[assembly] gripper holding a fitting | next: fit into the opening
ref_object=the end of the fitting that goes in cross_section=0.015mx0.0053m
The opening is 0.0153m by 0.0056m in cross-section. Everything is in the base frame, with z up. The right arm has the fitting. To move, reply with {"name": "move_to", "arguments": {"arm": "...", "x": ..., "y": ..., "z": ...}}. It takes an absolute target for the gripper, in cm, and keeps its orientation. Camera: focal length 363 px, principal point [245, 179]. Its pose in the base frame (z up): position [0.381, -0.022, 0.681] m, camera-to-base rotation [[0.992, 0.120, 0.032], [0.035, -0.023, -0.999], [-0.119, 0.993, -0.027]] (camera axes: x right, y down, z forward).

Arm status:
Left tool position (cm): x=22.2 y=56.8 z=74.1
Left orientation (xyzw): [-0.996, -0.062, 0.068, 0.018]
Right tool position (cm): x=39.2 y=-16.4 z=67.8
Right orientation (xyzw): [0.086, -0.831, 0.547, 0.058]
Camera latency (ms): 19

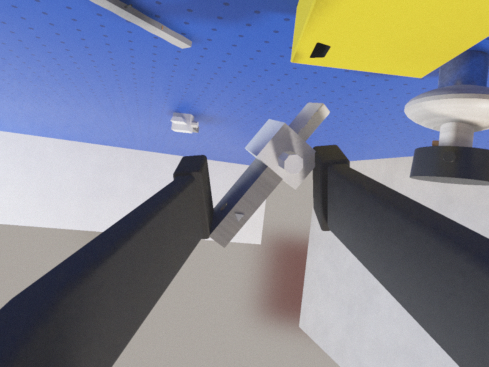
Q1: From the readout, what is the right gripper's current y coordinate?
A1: -16.4
